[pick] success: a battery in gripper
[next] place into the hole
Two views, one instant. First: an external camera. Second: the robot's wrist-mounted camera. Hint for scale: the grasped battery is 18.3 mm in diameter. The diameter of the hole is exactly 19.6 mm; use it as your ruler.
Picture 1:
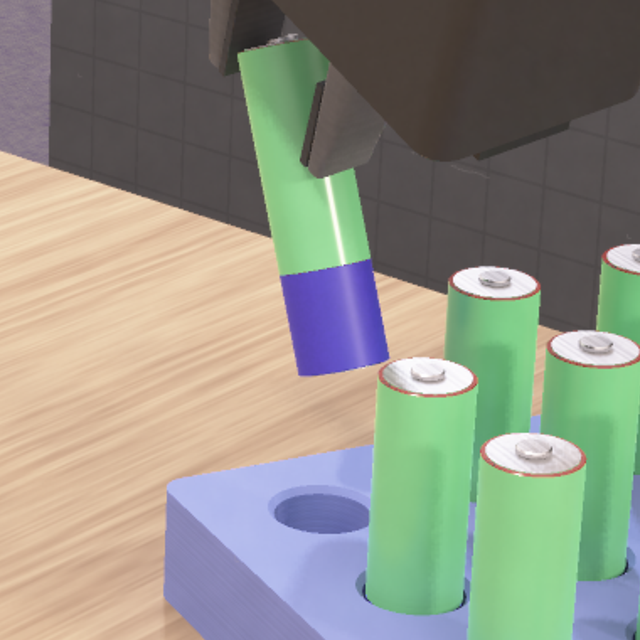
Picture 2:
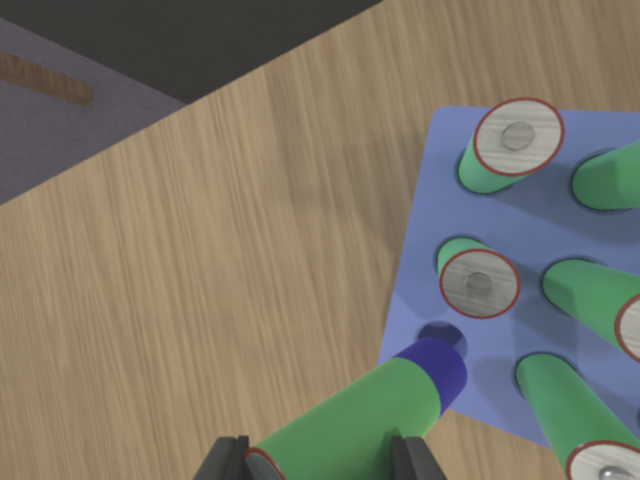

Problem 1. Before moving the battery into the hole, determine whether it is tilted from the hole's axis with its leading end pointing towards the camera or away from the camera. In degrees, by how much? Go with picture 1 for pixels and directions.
towards, 18 degrees
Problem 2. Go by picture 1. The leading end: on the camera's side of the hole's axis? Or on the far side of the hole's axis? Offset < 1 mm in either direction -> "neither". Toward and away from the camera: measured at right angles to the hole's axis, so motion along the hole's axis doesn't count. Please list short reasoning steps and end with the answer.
Picture 1: leading end at (344, 368), hole at (323, 509)
Picture 2: leading end at (437, 365), hole at (441, 345)
Let g be the gap along the axis, d the offset away from picture 1's camera, and s the offset to the right in picture 1
s ≈ 2.7 mm
In picture 1 it looks 27.6 mm out along the axis: 0.9 g + 0.43 d = 27.6
In picture 2 it looks 6.2 mm out along the axis: 0.39 g - 0.64 d - 0.66 s = 6.2
Solving: g = 28.4 mm, d = 4.8 mm
Final answer: far side
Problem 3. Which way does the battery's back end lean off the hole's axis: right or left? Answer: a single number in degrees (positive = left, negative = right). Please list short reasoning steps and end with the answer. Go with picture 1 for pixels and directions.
Leading end at (344, 368)
50 mm back along its center line: (296, 118)
If it were straight, that would be at (357, 126)
The difference has a component of 61.3 px left
At about 5.17 px/mm, that's 61.3 / 5.17 = 11.9 mm
Its back end leans asin(11.9 / 50) = 14° that way, so its leading end points right
Final answer: 14
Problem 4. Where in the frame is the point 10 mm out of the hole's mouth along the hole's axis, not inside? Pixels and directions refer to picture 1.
(325, 463)
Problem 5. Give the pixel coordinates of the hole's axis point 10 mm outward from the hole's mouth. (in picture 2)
(442, 356)
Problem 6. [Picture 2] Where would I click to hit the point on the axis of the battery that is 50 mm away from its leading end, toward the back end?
(332, 456)
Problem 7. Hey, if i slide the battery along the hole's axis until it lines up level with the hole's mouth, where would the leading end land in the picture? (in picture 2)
(436, 332)
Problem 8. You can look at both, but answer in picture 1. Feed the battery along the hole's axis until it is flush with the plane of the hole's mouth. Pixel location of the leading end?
(337, 499)
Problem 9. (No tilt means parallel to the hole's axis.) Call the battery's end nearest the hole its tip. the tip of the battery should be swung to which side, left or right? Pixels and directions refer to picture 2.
left
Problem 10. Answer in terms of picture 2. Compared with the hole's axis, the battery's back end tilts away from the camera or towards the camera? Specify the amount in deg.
towards, 2 degrees
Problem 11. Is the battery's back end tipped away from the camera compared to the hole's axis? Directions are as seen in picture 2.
no
